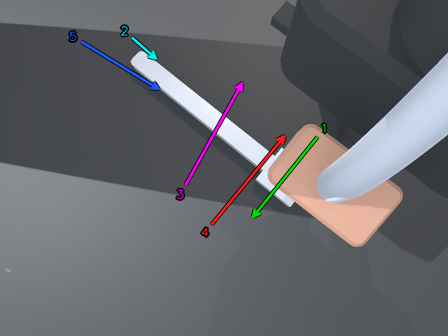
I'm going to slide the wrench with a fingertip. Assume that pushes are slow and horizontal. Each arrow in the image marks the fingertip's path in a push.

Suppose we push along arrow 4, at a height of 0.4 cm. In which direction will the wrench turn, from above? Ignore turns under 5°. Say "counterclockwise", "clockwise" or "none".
counterclockwise
